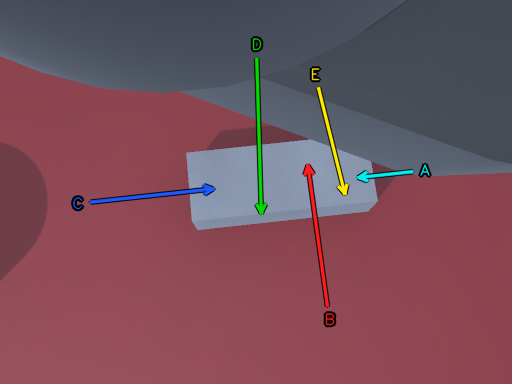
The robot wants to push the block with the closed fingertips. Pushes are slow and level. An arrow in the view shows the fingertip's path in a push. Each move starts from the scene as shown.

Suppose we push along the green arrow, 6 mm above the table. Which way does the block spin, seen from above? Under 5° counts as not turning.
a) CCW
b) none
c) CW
a

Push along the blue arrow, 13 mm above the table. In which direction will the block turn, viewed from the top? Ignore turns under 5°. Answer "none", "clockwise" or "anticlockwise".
none

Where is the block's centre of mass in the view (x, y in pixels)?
(279, 182)
